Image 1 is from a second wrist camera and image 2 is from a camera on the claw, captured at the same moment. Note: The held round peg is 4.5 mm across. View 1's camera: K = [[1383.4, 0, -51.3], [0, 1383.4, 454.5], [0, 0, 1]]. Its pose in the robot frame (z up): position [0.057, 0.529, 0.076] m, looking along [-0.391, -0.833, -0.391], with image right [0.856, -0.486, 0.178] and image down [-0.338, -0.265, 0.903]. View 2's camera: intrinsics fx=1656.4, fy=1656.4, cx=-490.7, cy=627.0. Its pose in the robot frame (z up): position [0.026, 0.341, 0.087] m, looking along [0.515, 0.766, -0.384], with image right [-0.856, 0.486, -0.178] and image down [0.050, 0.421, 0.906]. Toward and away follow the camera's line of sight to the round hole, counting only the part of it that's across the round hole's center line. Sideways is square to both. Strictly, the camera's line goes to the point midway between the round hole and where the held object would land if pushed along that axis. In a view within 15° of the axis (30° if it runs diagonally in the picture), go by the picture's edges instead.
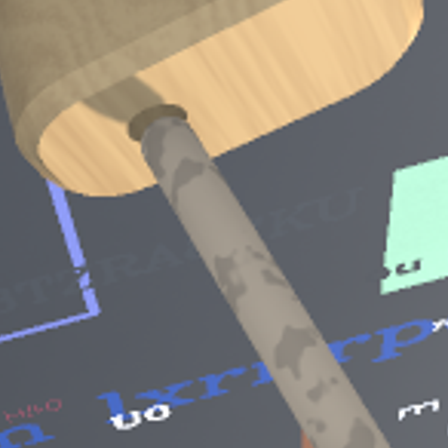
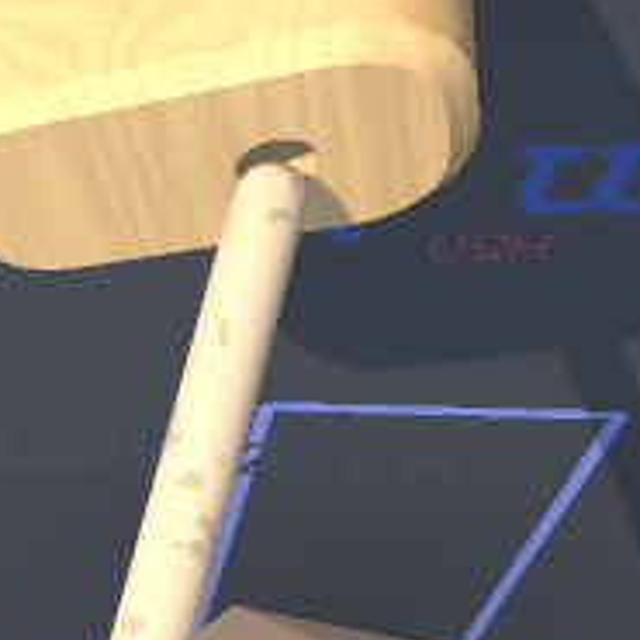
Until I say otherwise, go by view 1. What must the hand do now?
Tilt the held round peg's tail end 11 degrees left and 5 degrees away from the camera, pivoting on its tip. Then slide it straight in.
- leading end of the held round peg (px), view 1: [157, 126]
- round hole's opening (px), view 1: [156, 123]
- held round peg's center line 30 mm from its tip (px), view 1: [332, 415]
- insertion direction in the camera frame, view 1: [-0.18, -0.90, 0.39]
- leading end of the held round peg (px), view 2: [278, 168]
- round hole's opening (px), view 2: [278, 165]
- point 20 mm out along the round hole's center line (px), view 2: [278, 433]
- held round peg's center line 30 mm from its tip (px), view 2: [164, 591]
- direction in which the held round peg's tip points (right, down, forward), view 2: [0.34, -0.91, 0.24]
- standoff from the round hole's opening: 0.2 mm
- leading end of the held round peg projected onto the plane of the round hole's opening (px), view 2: [278, 165]
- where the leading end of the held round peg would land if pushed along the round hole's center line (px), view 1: [156, 123]
